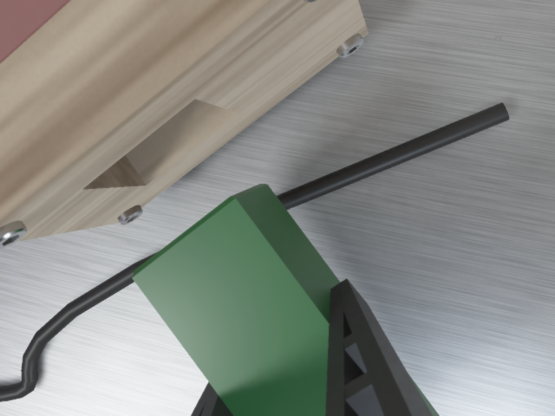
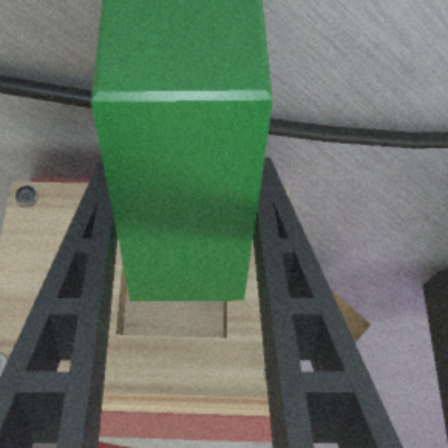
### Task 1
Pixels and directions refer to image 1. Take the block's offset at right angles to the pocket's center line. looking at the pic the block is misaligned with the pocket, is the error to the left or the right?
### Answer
to the left

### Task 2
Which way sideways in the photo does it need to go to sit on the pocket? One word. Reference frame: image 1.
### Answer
right

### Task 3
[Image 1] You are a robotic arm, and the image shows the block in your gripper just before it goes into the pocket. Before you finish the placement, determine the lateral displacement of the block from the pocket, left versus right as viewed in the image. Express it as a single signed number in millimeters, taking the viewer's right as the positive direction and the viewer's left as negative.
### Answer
-3.0 mm

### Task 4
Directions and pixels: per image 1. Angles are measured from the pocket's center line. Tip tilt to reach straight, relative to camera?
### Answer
3° away from the camera.

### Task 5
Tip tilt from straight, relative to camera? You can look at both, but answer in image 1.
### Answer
3° toward the camera.

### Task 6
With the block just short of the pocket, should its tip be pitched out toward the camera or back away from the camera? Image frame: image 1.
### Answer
Back away from the camera

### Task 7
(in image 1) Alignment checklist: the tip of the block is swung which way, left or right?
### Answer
left

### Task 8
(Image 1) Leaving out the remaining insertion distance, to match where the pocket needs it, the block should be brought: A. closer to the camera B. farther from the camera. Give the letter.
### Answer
A

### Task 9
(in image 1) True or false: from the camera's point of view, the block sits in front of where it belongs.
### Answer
False

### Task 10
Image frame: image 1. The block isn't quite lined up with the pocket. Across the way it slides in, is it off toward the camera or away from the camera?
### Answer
away
